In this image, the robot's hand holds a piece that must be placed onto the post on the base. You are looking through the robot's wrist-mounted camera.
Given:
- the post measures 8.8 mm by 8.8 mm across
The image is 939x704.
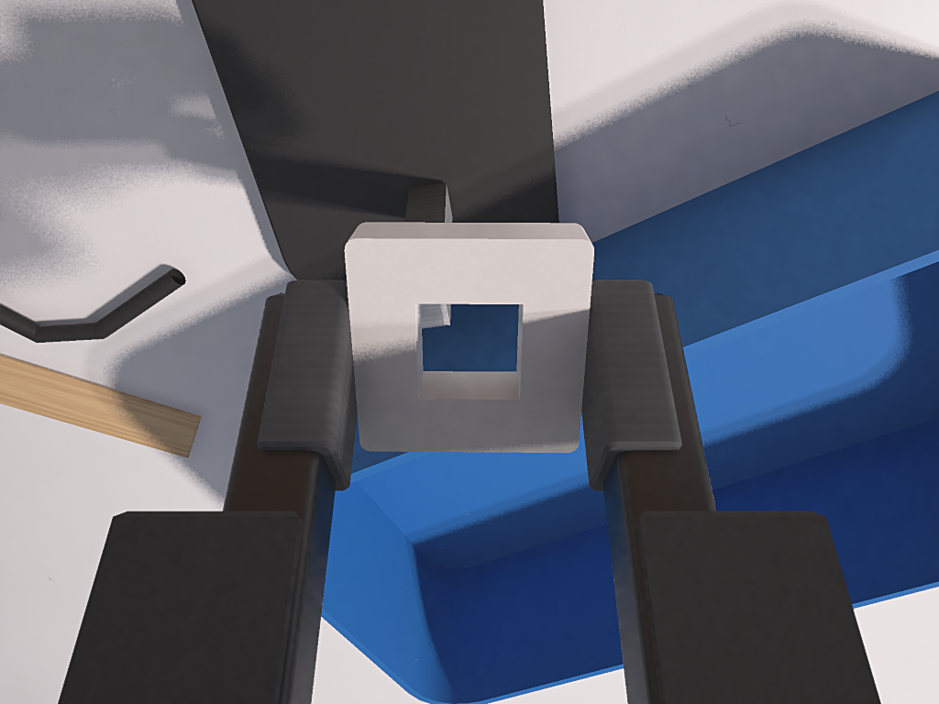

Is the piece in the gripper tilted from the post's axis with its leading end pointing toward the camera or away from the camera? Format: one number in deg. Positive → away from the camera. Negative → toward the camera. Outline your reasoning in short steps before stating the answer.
Leading end at [469, 328]
10 mm back along its center line: [469, 355]
If it were straight, that would be at [470, 368]
The difference has a component of 11.6 px toward the camera
At about 5.66 px/mm, that's 11.6 / 5.66 = 2.0 mm
Its rear end leans asin(2.0 / 10) = 12° that way, so its leading end points away from the camera
=> 12

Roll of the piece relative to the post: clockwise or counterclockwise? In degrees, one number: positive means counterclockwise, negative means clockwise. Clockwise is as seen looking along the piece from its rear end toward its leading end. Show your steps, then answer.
Across its leading end, its midline runs from [362, 327] to [577, 328]
Matched to the post, that would run from [364, 342] to [577, 314]
So it's rolled about 8° clockwise
=> -8

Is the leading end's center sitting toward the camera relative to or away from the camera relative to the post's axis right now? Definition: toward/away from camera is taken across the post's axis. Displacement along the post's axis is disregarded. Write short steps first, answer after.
Leading end at [469, 328], post at [422, 311]
Gap along the axis ≈ 18.4 mm
Pushed straight on, it lands at [468, 269]
Its miss has a component of 43.8 px toward the camera
Scale that way ≈ 4.79 px/mm
Offset = 43.8 / 4.79 = 9.1 mm
=> Toward

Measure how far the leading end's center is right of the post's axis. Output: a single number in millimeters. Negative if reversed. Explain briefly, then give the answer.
Leading end at [469, 328], post at [422, 311]
Gap along the axis ≈ 18.4 mm
Pushed straight on, it lands at [468, 269]
Its miss has a component of 44.6 px right
Scale that way ≈ 5.58 px/mm
Offset = 44.6 / 5.58 = 8.0 mm
=> 8.0
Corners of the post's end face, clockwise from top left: [400, 297], [437, 292], [444, 324], [407, 329]
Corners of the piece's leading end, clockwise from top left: [355, 221], [585, 222], [570, 422], [369, 420]
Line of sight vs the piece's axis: 23 deg
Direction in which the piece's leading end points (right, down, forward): [0.01, -0.42, 0.91]
